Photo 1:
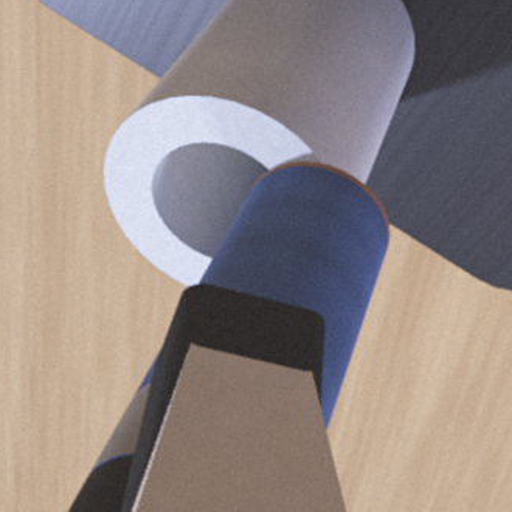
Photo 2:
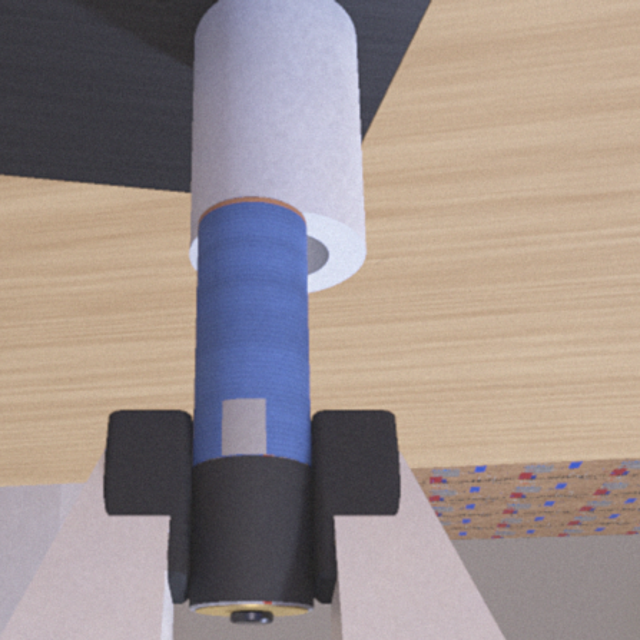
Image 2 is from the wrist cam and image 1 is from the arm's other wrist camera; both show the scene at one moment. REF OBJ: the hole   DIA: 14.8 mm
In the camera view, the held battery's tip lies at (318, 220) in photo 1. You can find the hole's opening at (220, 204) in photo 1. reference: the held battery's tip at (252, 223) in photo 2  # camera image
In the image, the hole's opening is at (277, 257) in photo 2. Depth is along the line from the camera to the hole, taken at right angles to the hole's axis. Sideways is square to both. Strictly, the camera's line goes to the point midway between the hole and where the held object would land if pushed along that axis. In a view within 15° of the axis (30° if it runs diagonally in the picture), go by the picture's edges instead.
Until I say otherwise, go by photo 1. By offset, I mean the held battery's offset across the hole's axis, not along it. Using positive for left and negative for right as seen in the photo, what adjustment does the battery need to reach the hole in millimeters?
+9.2 mm
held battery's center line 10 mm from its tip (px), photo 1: (287, 290)
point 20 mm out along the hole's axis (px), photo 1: (131, 353)
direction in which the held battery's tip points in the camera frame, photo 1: [0.22, -0.47, 0.85]
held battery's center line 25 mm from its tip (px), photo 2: (252, 403)
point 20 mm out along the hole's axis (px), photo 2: (278, 389)
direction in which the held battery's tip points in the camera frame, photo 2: [0.00, -0.95, 0.31]
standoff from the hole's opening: 0.2 mm
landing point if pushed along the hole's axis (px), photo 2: (252, 222)
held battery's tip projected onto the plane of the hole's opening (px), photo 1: (319, 219)
